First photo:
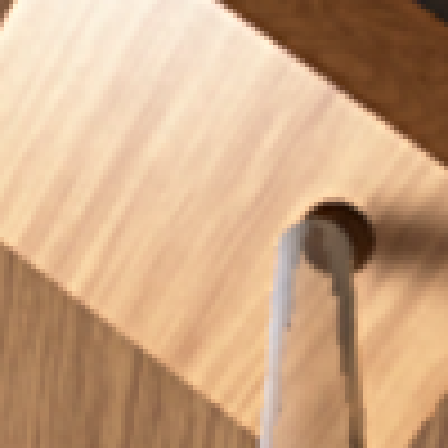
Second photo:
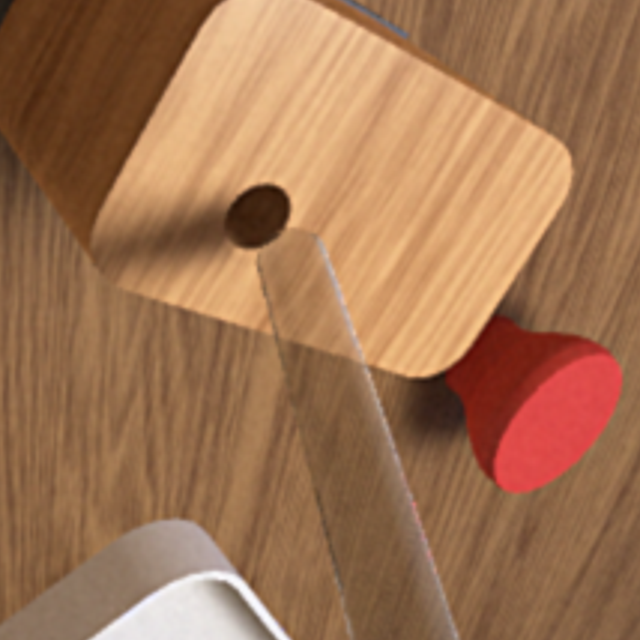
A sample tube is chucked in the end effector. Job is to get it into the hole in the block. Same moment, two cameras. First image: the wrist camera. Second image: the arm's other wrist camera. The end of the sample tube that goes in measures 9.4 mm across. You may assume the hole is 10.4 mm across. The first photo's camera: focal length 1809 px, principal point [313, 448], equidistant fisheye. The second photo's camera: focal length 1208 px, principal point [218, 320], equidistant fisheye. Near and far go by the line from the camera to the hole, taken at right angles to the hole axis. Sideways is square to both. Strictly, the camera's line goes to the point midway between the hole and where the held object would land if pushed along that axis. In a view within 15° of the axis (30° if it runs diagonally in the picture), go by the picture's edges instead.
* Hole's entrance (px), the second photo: [258, 216]
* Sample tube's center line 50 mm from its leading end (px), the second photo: [370, 523]
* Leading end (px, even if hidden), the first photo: [313, 253]
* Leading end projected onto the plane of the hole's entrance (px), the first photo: [338, 233]
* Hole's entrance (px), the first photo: [336, 238]
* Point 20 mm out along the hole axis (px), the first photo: [284, 280]
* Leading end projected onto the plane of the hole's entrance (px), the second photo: [257, 221]
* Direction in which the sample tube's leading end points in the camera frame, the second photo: [-0.11, -0.58, 0.81]
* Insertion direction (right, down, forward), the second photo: [-0.42, -0.52, 0.74]
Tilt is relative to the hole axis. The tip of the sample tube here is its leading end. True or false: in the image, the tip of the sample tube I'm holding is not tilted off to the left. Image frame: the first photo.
False
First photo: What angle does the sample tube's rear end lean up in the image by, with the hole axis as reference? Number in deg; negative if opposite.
0.0
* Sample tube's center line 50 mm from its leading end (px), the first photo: [313, 392]
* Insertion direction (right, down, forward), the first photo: [0.32, -0.35, 0.88]
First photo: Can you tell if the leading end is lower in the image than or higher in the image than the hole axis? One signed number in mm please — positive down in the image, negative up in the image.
-0.6
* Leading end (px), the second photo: [290, 255]
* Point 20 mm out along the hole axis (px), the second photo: [329, 290]
